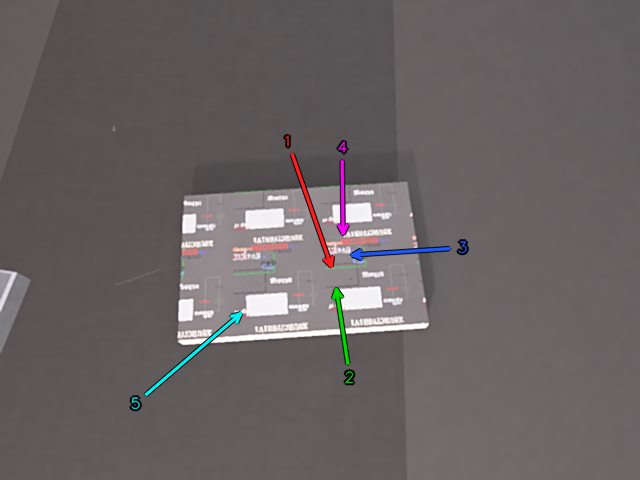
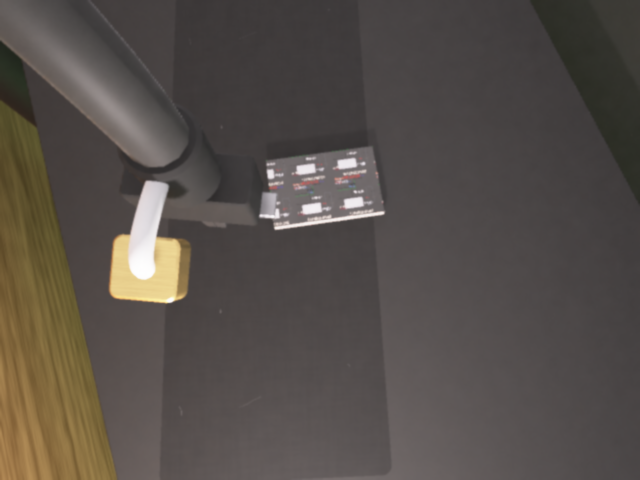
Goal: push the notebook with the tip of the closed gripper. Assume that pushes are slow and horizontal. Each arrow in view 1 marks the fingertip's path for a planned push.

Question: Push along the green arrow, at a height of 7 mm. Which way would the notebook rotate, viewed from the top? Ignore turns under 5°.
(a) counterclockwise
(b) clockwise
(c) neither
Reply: a
